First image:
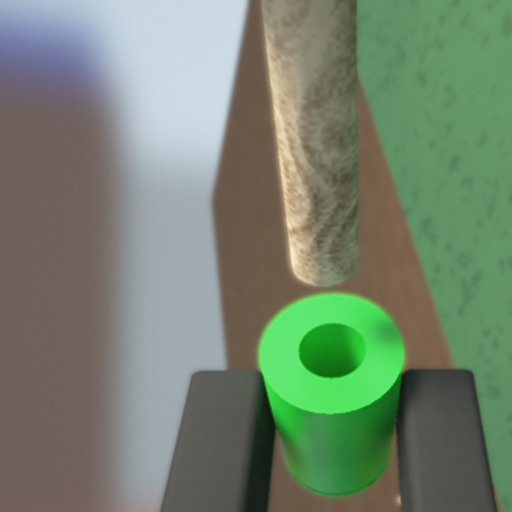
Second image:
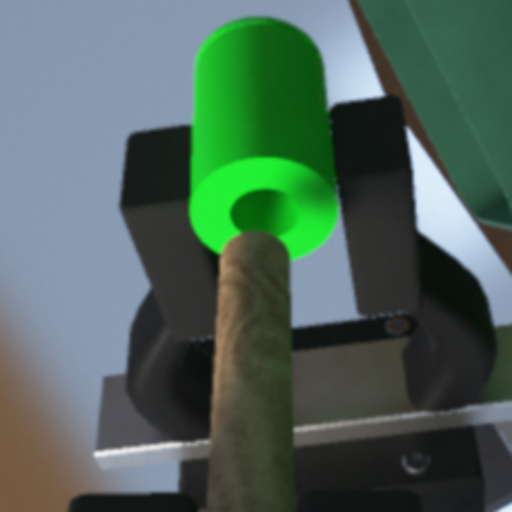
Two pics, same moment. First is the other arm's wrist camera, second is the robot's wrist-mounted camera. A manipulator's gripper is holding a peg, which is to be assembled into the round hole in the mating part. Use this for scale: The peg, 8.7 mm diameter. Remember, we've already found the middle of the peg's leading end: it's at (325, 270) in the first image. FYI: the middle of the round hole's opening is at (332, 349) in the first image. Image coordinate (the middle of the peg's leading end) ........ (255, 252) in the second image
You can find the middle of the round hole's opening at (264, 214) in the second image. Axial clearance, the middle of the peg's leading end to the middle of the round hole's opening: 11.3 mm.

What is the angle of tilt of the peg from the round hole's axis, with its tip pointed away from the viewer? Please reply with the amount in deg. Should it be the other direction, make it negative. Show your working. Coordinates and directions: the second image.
If it were straight, the peg would be seen about 47° from end-on
It's seen about 40° from end-on
Its tail end leans 47 - 40 = 7° toward the viewer, so its tip points away from the viewer
Answer: 7

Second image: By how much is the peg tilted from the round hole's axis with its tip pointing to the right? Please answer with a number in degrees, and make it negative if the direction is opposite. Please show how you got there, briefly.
Tip at (255, 252)
30 mm back along its center line: (252, 438)
If it were straight, that would be at (261, 457)
The difference has a component of 8.3 px to the left
At about 9.4 px/mm, that's 8.3 / 9.4 = 0.9 mm
Its tail end leans asin(0.9 / 30) = 2° that way, so its tip points to the right
Answer: 2

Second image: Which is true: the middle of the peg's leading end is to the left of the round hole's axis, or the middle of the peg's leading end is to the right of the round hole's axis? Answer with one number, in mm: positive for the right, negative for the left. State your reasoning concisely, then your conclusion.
Tip at (255, 252), round hole at (264, 214)
Gap along the axis ≈ 11.3 mm
Pushed straight in, it lands at (254, 189)
Its miss has a component of 10.0 px to the left
Scale that way ≈ 7.41 px/mm
Offset = 10.0 / 7.41 = 1.3 mm
Answer: -1.3

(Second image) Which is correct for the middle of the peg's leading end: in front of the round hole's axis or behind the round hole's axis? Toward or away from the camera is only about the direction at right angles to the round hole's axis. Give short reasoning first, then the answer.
The second image: tip at (255, 252), round hole at (264, 214)
The first image: tip at (325, 270), round hole at (332, 349)
Let g be the gap along the axis, d the offset away from the second image's camera, and s the offset to the right in the second image
s ≈ -1.3 mm
In the second image it looks 4.7 mm out along the axis: 0.71 g + 0.71 d + 0.01 s = 4.7
In the first image it looks 10.5 mm out along the axis: 0.57 g - 0.8 d - 0.19 s = 10.5
Solving: g = 11.4 mm, d = -4.7 mm
Answer: in front
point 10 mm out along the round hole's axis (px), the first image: (329, 305)
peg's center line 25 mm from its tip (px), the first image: (314, 78)
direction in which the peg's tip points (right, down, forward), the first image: [-0.01, 0.72, 0.70]
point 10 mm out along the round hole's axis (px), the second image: (266, 269)
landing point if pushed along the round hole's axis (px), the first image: (329, 322)
